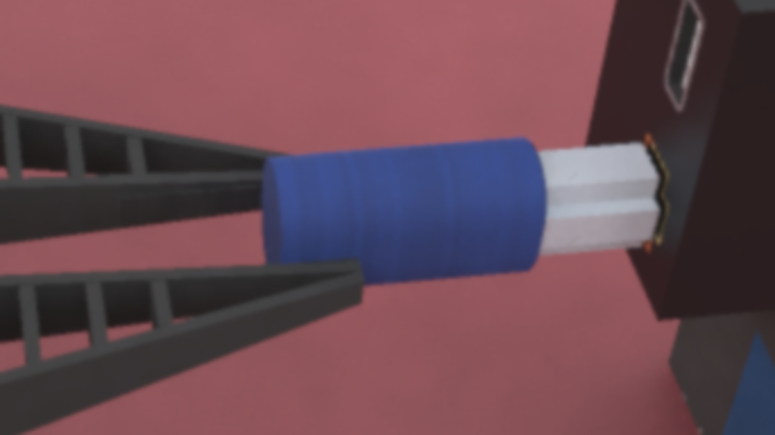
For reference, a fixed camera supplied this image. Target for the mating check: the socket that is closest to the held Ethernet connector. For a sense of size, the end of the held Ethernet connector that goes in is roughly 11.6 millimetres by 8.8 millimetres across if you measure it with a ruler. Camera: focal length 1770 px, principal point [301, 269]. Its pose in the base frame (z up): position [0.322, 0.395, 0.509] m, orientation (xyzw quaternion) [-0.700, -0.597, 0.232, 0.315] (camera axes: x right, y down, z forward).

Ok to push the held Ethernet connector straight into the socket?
Yes. It's lined up and straight, so guide it straight in.
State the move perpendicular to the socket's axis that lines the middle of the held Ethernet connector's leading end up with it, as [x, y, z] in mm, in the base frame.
[0.0, 0.0, 0.3]
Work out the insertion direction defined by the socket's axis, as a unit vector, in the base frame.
[0.00, 1.00, 0.00]
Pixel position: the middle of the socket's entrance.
[648, 193]
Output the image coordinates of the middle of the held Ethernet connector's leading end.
[642, 195]
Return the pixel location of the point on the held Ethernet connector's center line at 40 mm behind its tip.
[333, 221]
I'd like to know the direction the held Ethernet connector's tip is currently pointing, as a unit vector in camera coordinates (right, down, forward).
[0.98, -0.09, 0.17]
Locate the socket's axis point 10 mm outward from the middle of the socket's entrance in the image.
[572, 199]
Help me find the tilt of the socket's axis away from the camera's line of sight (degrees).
69°
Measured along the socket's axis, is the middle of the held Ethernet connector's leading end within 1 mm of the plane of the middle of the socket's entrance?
Yes
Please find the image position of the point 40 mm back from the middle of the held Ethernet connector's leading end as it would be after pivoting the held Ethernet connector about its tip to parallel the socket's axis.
[333, 221]
